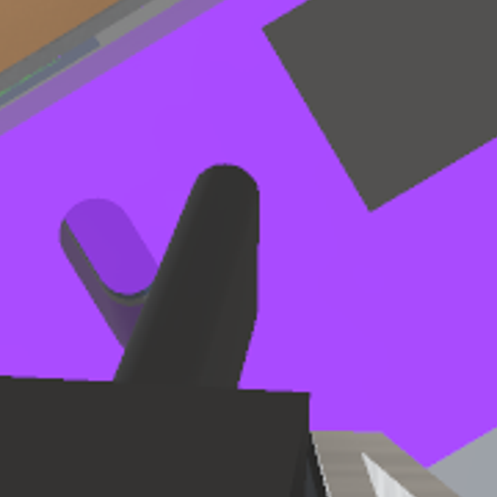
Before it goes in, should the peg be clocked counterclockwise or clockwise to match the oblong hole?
counterclockwise
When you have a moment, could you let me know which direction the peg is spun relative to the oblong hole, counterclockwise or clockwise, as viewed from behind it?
Clockwise
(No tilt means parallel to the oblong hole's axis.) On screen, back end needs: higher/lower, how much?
Higher, 10°
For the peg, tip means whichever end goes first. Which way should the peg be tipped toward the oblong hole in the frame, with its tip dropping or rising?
dropping
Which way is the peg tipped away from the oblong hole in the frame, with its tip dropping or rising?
rising
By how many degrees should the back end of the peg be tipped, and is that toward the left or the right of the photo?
11°, toward the right.
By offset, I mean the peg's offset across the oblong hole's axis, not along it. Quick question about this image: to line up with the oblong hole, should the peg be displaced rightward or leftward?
It should be displaced leftward.
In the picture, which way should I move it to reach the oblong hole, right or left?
left
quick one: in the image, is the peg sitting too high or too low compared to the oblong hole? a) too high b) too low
a
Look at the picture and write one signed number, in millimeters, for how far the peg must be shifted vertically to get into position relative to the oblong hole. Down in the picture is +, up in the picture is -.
+7.0 mm
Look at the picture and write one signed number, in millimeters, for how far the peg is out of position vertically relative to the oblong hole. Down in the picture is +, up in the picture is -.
-7.0 mm
